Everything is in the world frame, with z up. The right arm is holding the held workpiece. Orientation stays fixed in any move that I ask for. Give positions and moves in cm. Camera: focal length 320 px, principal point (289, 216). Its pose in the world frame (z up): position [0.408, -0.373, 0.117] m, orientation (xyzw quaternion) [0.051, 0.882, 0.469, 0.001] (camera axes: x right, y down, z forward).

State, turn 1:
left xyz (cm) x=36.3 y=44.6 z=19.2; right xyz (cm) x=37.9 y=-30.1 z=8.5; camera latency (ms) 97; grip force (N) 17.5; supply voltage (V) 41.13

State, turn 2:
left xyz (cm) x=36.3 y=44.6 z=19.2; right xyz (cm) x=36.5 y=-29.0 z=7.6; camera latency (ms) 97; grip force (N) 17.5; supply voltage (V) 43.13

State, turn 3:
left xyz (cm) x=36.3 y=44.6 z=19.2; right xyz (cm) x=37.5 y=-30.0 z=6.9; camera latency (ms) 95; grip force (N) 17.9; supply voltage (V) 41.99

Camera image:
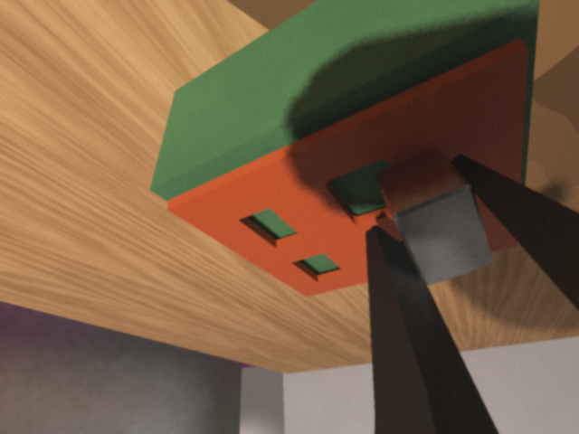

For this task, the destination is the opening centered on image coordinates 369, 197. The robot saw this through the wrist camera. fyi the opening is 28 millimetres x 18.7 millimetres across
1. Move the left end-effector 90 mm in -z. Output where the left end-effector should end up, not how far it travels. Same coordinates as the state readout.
x=36.3 y=44.6 z=10.2
